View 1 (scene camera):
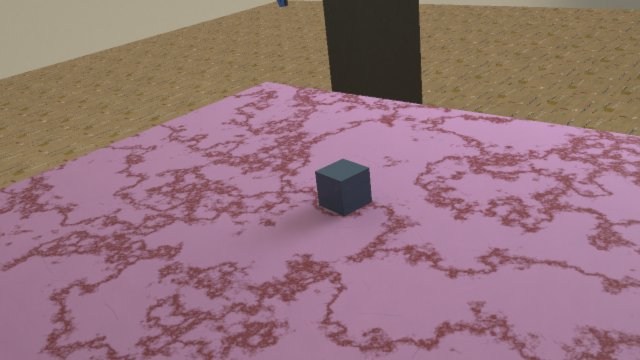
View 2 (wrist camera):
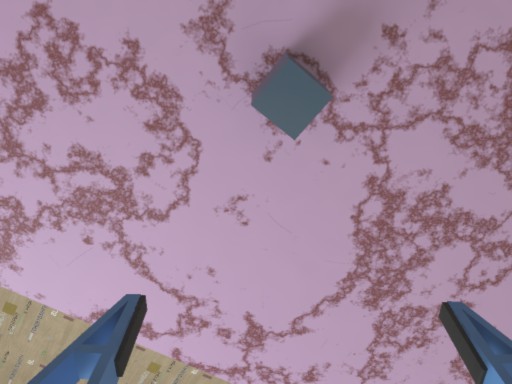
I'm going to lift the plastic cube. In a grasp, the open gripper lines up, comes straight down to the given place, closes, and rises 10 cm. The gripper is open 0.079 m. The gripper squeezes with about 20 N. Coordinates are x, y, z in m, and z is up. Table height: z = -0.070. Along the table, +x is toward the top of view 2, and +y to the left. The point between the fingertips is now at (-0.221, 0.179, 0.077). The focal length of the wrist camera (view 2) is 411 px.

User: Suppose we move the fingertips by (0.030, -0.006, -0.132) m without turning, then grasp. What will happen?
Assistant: It's held firmly, and lifts cleanly.

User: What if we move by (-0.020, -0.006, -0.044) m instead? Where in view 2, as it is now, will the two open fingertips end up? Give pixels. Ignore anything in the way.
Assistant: (198, 267) and (402, 271)

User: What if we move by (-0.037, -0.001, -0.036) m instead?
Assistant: (184, 315) and (389, 320)

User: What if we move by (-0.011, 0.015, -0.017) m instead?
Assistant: (116, 295) and (364, 301)

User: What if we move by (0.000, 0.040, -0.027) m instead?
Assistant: (47, 247) and (286, 252)

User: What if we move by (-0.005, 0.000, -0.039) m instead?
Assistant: (175, 240) and (395, 245)
